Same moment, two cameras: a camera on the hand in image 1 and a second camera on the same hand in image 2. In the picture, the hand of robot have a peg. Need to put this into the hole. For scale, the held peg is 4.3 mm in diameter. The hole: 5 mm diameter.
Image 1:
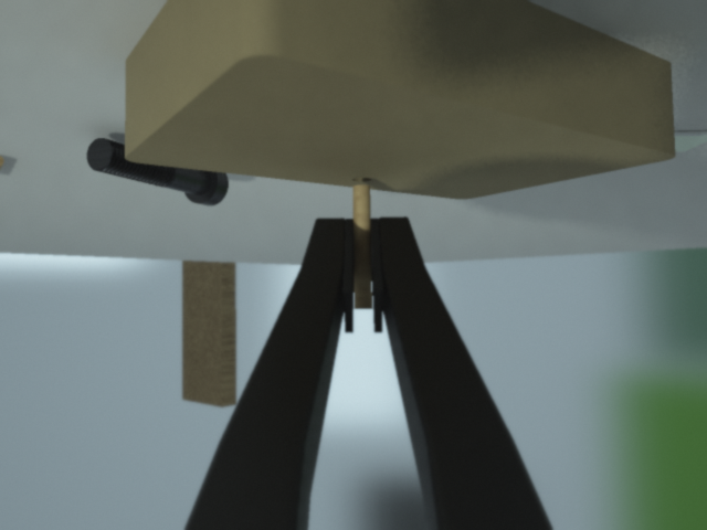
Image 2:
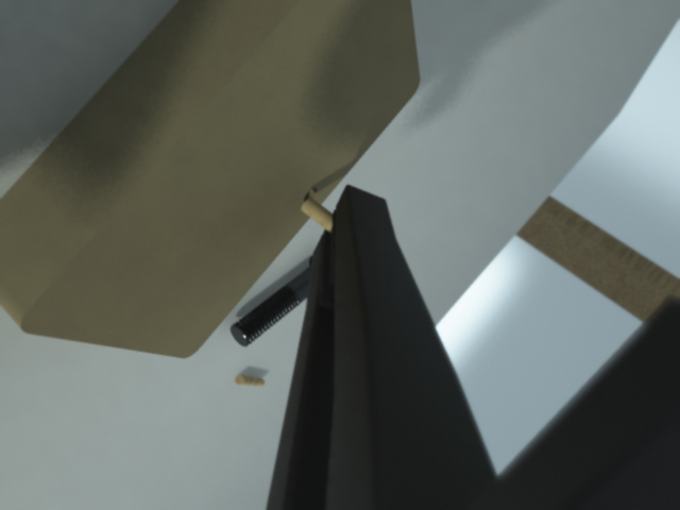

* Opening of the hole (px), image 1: [361, 179]
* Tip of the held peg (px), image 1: [361, 186]
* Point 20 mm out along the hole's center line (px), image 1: [363, 258]
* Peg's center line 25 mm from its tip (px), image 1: [363, 289]
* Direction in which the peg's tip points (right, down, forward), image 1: [-0.01, -1.00, 0.06]
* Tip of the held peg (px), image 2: [307, 204]
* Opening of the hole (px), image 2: [310, 195]
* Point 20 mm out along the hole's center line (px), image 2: [366, 238]
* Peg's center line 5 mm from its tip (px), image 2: [321, 215]
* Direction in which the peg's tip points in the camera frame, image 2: [-0.74, -0.59, 0.33]
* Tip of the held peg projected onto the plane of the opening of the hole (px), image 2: [299, 198]
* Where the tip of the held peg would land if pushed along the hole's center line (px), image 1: [361, 176]
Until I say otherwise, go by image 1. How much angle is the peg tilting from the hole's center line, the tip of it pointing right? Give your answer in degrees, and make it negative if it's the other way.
0.0
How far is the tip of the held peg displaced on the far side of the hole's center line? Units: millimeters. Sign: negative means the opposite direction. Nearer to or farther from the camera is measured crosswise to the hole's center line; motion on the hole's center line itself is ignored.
-4.6
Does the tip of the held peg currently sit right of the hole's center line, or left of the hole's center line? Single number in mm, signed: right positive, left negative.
-0.2
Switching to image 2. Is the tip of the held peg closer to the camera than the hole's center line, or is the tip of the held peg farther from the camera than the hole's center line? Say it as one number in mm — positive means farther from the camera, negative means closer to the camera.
-3.9
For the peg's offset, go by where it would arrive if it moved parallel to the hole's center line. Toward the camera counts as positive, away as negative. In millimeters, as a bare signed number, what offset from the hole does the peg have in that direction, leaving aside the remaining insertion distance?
3.9
